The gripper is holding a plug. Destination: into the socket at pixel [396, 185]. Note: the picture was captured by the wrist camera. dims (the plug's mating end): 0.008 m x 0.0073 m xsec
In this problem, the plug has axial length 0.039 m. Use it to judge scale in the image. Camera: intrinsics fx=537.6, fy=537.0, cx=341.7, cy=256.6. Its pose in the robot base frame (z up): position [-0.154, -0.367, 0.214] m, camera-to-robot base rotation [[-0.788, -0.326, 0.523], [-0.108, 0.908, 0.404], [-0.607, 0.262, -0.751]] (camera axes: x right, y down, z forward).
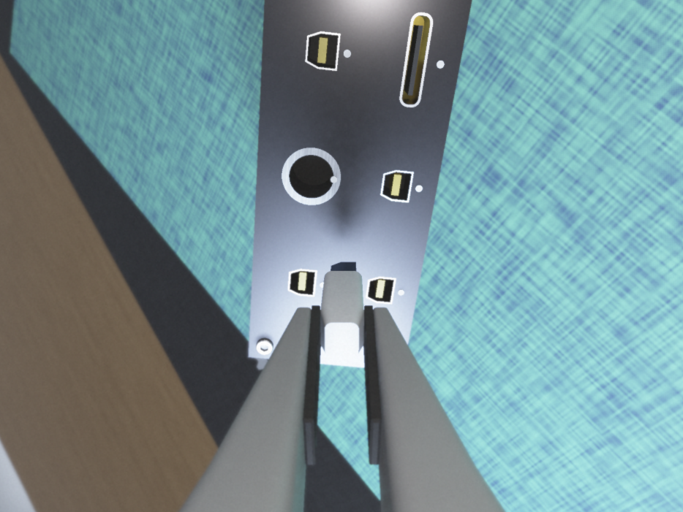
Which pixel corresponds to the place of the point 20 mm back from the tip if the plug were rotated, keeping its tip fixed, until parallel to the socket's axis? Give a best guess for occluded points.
(343,307)

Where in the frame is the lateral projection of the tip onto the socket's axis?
(401,200)

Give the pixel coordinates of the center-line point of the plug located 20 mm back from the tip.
(342,303)

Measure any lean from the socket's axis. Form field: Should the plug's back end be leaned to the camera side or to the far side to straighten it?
The back end should be leaned 3° to the far side.

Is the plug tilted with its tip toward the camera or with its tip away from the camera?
It's tilted 3° with its tip away from the camera.

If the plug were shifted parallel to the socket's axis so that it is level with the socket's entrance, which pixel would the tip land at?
(343,254)

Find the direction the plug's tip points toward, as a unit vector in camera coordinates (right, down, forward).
[0.01, -0.35, 0.94]

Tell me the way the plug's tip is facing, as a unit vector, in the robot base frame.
[0.59, 0.06, -0.80]

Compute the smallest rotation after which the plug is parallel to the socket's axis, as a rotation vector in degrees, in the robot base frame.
[-3, -1, -2]

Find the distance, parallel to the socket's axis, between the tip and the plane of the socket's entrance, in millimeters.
14 mm

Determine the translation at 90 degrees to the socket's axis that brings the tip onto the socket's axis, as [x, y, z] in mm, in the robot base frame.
[-10.6, -24.2, -8.2]

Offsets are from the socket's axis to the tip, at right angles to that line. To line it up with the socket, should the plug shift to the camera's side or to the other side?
the camera's side

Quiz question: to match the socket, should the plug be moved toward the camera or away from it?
Toward it

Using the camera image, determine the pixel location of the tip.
(343,274)

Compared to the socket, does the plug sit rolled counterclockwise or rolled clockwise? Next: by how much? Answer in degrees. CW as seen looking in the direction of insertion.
6° counterclockwise

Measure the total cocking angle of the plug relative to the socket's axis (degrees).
3
